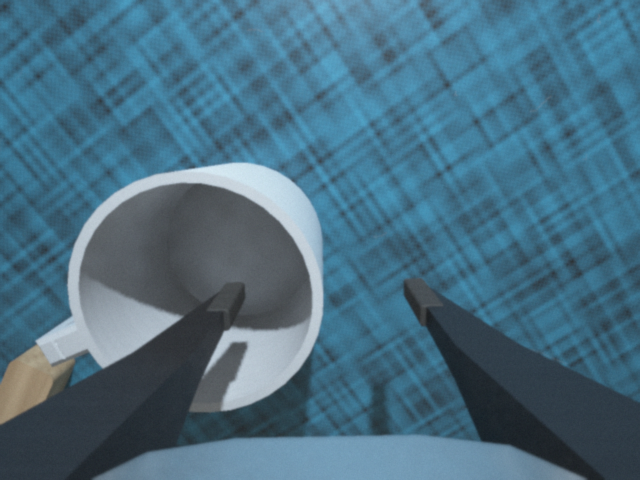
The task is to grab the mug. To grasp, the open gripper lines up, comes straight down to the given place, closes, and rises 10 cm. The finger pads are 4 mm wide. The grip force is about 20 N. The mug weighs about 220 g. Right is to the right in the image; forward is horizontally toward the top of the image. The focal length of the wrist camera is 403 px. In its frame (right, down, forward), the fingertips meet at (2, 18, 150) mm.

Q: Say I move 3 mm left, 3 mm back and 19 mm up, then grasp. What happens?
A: The fingers miss it, and close on air.
